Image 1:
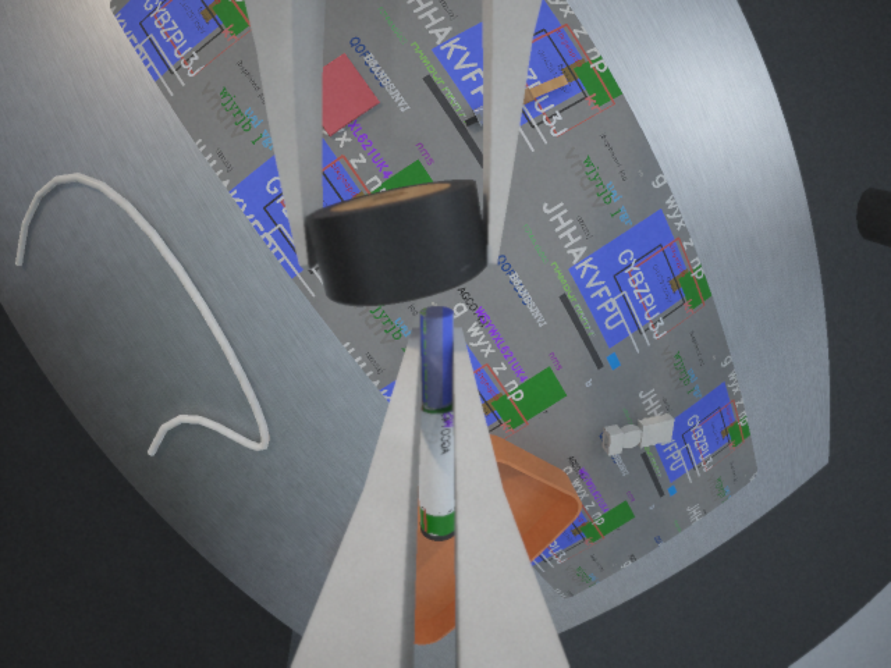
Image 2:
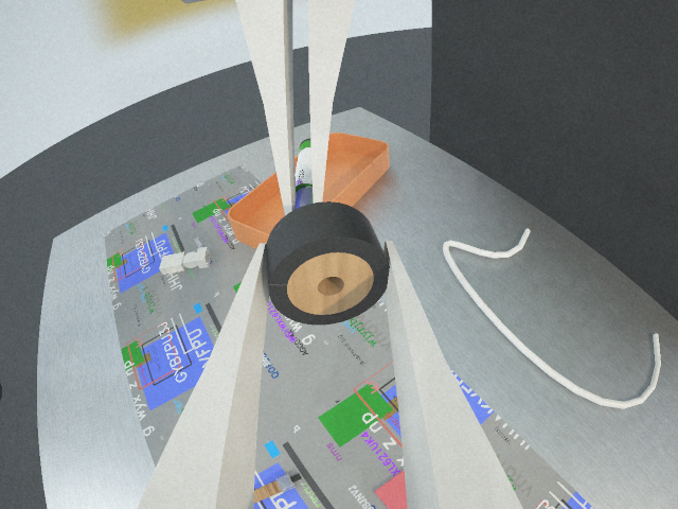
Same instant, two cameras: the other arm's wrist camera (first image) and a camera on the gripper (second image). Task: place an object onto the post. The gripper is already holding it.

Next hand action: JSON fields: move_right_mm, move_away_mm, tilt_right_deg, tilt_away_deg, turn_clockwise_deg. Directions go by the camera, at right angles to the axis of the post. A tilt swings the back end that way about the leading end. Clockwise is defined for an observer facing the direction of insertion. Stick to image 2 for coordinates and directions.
{"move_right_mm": -7.2, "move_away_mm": 0.0, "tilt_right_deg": -10, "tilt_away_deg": 1, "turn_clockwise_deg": 0}
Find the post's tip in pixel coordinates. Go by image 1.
[436, 312]
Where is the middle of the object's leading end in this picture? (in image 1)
[406, 275]
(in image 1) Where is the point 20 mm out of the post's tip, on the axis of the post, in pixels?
[436, 231]
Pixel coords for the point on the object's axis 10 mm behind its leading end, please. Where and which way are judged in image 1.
[398, 236]
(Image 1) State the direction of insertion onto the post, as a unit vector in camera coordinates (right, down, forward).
[0.00, 0.91, 0.40]
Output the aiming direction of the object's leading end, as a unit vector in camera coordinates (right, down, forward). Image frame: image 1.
[0.17, 0.90, 0.40]
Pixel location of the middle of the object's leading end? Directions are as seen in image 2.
[321, 247]
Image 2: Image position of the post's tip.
[302, 231]
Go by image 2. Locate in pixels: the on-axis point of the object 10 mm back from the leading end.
[325, 266]
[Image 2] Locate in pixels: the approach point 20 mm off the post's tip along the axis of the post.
[299, 267]
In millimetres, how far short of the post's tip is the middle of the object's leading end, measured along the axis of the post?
9 mm
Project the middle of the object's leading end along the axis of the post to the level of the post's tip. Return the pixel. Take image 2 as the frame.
[321, 232]
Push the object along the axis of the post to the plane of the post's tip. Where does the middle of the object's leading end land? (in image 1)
[407, 311]
